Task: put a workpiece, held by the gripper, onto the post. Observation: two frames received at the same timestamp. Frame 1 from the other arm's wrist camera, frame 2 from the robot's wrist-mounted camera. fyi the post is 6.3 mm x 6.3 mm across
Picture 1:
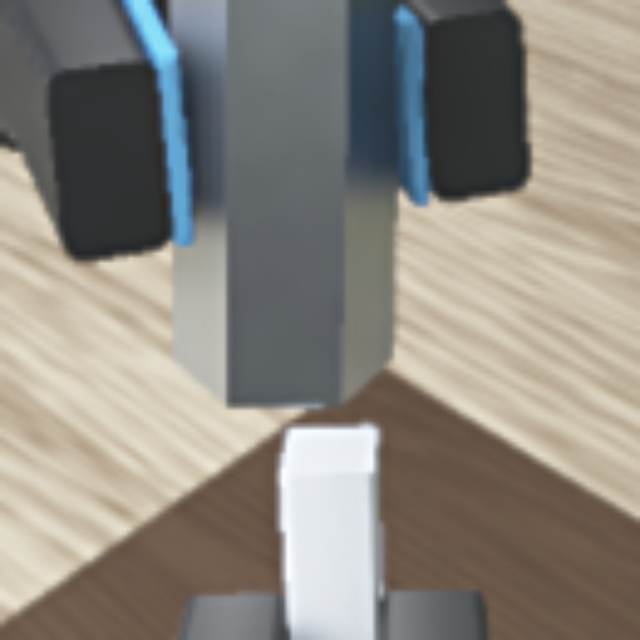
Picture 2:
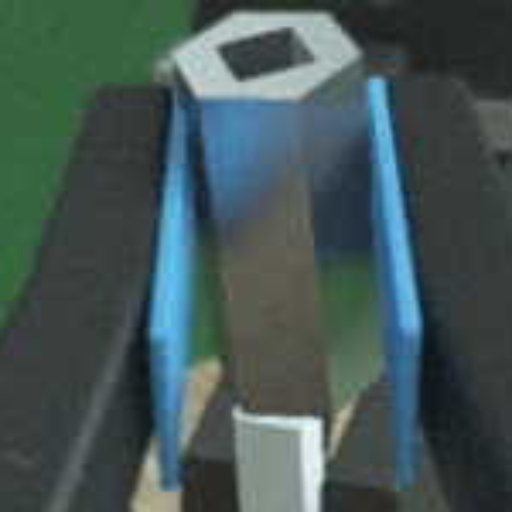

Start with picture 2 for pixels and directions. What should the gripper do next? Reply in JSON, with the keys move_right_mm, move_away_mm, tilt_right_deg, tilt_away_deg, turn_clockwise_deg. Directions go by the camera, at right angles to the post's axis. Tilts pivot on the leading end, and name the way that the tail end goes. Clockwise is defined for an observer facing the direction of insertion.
{"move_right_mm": -2.4, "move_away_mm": 2.5, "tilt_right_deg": 3, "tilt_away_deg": -1, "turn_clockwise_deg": 35}
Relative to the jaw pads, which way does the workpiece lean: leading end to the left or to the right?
Right
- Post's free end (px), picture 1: (329, 450)
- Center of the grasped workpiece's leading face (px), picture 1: (284, 363)
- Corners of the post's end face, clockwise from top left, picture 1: (288, 428), (377, 426), (373, 473), (280, 474)
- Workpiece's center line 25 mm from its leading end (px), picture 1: (286, 22)
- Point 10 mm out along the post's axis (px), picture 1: (324, 318)
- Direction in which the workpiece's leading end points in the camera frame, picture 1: [-0.03, 0.98, 0.22]
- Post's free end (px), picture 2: (276, 397)
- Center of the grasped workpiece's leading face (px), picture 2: (301, 363)
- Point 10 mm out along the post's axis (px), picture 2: (270, 307)
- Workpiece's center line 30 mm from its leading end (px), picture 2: (265, 59)
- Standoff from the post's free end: 5.9 mm
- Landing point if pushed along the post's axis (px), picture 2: (304, 416)
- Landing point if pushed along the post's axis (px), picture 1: (288, 439)
